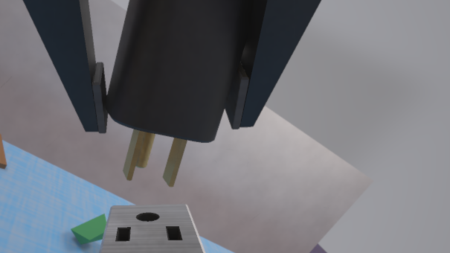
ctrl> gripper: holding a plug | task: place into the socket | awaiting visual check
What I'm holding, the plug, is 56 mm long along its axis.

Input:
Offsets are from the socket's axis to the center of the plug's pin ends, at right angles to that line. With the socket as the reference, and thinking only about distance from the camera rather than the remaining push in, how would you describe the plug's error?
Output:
Further from the camera than the target
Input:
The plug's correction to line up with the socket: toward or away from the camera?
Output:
Toward
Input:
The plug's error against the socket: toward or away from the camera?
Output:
Away
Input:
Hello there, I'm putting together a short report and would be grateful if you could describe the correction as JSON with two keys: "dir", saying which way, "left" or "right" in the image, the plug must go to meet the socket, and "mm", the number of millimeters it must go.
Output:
{"dir": "right", "mm": 0.9}
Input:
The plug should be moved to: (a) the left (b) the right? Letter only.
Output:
b
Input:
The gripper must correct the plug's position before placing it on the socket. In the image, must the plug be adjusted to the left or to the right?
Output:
To the right
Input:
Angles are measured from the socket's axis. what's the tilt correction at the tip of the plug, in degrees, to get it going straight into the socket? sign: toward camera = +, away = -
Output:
+5°
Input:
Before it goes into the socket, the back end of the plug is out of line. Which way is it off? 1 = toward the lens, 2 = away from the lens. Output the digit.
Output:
1
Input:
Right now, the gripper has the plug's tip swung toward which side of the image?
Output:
Left
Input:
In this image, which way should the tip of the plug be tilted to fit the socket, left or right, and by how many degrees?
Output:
Right, 16 degrees
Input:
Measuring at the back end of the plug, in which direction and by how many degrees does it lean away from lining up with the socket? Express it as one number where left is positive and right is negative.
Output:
-16°
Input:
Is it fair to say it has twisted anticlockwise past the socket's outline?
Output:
Yes
